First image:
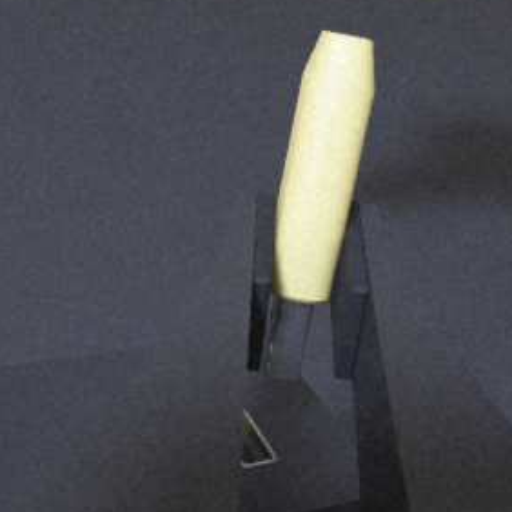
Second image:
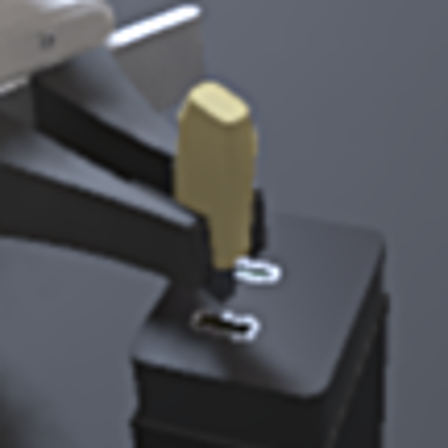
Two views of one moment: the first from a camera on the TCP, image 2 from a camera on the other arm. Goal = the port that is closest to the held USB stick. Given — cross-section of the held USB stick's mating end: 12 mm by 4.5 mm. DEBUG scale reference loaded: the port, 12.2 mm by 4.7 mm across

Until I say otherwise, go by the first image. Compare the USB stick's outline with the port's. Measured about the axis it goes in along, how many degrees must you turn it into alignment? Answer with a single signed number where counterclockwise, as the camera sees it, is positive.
+26 degrees
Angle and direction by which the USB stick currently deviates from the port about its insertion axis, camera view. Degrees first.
26° clockwise
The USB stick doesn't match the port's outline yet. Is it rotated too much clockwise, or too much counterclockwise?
It's rotated too much clockwise.
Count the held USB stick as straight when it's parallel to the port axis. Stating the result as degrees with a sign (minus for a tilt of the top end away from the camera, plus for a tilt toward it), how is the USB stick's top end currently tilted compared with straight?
-11°
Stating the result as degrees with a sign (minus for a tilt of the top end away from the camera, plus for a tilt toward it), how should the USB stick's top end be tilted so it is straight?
+11°
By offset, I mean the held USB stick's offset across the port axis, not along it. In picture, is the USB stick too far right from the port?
Yes
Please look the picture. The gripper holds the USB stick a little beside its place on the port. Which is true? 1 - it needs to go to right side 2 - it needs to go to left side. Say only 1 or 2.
2
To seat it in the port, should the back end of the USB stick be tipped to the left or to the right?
left
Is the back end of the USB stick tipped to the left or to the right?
right
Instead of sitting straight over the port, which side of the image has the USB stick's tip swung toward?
Left
